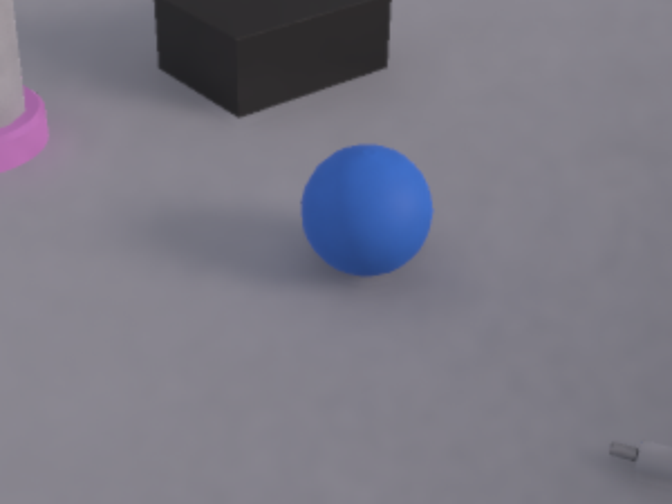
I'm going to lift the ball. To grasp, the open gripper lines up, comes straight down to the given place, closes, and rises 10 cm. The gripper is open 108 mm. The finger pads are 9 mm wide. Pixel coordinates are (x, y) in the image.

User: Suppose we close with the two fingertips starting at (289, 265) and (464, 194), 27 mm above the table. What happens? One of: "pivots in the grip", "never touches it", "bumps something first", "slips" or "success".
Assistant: success
